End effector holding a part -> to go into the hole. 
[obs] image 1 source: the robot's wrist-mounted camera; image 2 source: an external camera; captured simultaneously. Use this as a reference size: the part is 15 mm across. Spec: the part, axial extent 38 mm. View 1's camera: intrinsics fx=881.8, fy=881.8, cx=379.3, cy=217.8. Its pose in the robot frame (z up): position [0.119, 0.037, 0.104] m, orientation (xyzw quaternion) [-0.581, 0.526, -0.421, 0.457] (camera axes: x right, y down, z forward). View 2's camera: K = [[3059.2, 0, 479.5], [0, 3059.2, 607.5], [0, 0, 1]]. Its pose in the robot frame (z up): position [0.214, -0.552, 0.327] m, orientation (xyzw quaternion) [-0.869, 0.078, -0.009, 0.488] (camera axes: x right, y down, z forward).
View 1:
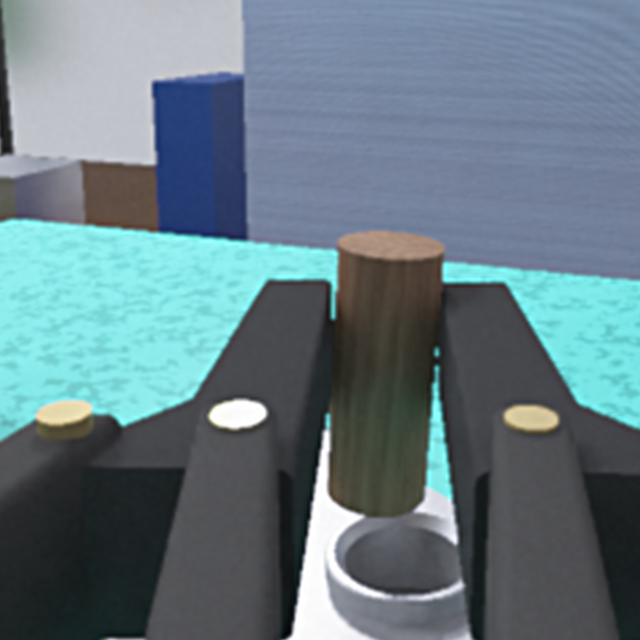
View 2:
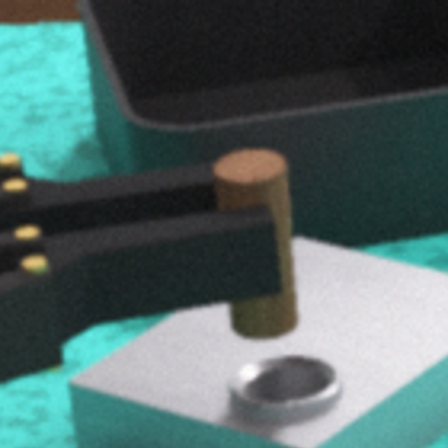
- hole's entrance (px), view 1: (404, 550)
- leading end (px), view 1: (375, 490)
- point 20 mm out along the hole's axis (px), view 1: (406, 431)
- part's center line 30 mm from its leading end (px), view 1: (388, 297)
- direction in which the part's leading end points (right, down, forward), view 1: [-0.06, 0.97, 0.22]
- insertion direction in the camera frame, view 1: [-0.01, 0.97, 0.23]
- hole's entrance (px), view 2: (285, 378)
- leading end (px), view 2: (264, 323)
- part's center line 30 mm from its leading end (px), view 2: (253, 199)
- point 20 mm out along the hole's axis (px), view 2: (276, 295)
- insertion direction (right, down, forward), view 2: [0.06, 0.85, 0.52]
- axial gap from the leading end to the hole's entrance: 11.7 mm
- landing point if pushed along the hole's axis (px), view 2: (270, 371)
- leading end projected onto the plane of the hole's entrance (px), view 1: (375, 560)

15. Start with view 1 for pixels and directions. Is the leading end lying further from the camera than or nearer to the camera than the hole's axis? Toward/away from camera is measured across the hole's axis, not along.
nearer

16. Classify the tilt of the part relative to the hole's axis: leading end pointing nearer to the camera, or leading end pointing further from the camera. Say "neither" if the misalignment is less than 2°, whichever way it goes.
neither

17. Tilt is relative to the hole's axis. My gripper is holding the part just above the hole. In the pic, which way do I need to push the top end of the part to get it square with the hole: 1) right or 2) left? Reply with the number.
2

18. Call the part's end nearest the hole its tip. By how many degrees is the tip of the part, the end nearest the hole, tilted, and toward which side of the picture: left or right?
3° to the left
